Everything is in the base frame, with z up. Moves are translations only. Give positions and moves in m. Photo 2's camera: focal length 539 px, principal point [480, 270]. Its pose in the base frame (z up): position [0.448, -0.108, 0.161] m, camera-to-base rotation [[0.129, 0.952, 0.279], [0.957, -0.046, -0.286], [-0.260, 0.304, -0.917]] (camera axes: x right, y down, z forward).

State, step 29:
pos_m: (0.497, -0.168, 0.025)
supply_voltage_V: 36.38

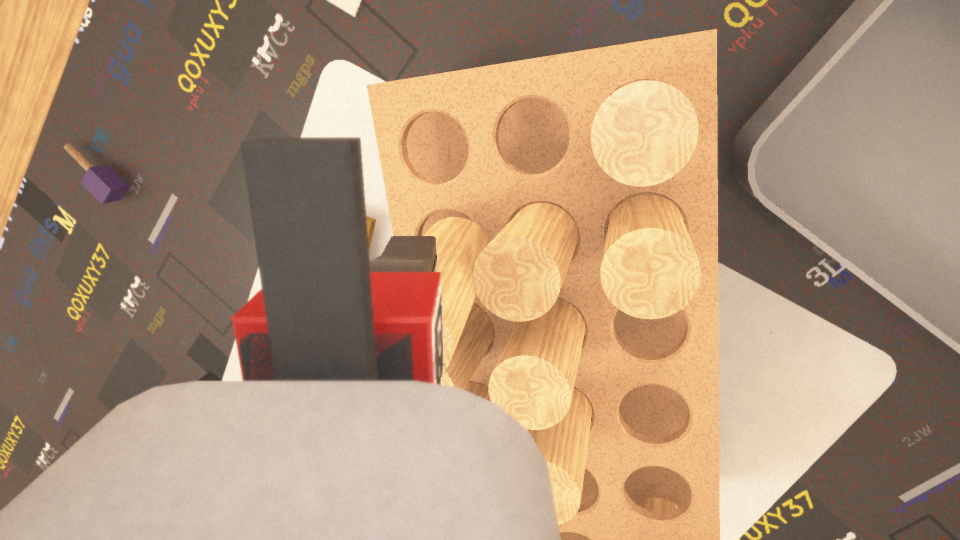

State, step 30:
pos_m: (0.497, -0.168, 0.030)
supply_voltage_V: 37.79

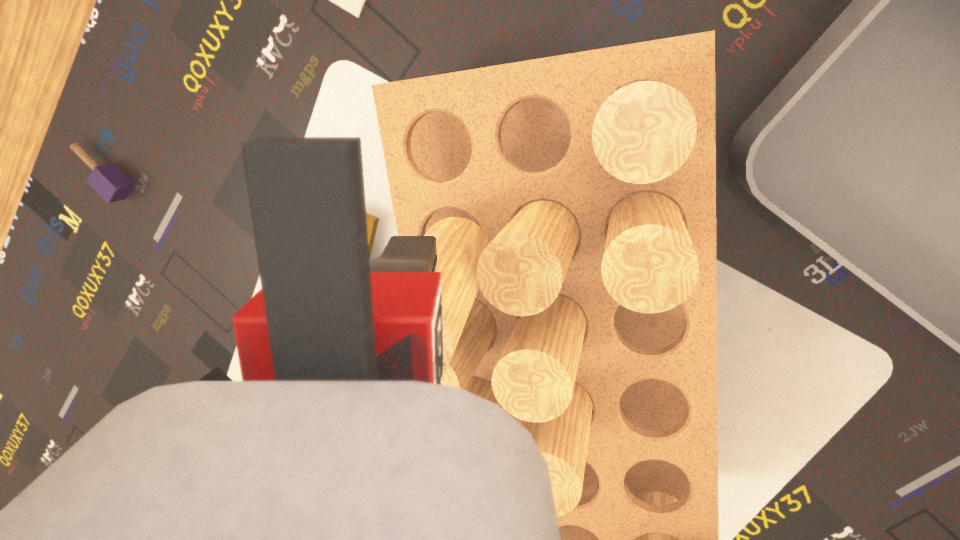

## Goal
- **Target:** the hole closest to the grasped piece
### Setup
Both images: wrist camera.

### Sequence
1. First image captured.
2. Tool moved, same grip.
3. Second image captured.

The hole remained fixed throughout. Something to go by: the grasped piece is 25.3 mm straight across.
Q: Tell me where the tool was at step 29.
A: (0.497, -0.168, 0.025)

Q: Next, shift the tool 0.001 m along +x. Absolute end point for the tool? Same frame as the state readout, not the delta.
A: (0.498, -0.168, 0.030)
